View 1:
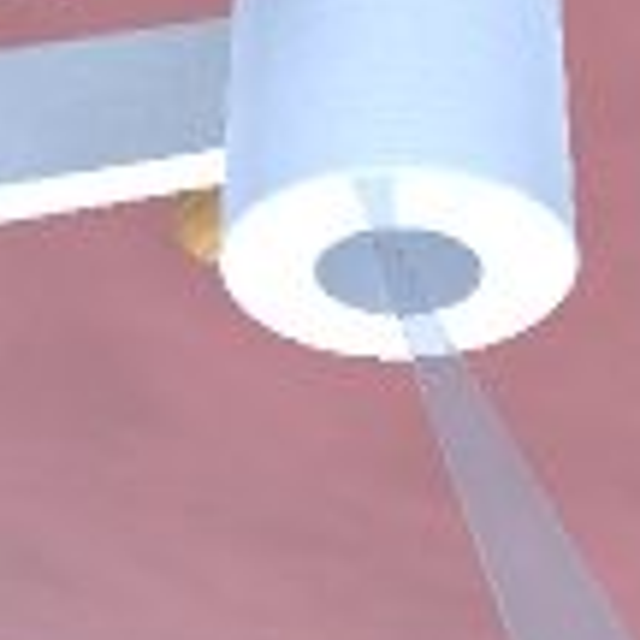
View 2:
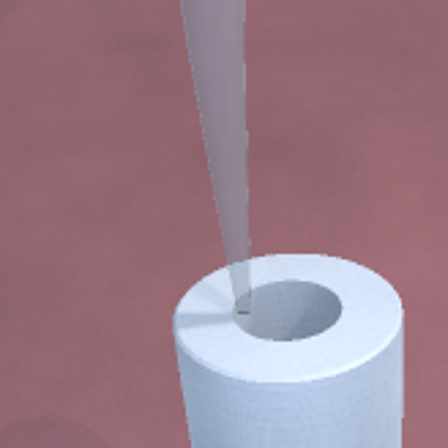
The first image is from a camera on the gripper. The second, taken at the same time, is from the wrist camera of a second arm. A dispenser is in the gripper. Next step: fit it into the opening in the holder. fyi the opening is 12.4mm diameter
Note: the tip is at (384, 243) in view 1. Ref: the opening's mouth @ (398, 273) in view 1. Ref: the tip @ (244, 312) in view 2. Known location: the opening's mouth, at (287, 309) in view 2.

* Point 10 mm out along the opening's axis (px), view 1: (401, 395)
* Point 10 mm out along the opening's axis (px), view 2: (281, 232)
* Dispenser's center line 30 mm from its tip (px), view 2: (216, 44)
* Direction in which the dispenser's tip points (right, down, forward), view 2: [0.10, 1.00, -0.01]
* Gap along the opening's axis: 0 mm
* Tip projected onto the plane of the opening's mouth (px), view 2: (244, 315)
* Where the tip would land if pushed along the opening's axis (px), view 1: (384, 238)
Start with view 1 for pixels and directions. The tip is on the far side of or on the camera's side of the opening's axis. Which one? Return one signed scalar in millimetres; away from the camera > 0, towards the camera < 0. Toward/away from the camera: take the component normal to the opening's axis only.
-5
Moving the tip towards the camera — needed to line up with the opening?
No
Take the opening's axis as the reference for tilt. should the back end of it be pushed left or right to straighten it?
left
